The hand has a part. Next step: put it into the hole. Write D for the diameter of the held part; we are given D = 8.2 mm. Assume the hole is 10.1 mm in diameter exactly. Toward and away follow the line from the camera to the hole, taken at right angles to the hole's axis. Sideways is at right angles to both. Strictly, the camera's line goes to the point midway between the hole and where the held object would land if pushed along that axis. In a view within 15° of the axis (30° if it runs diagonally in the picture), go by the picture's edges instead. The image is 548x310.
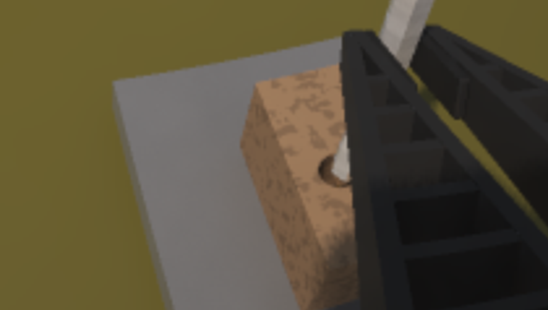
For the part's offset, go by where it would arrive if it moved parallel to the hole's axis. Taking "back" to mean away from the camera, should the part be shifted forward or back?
back
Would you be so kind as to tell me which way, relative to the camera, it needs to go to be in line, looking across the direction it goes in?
Away from the camera
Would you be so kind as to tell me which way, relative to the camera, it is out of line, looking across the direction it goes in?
Toward the camera
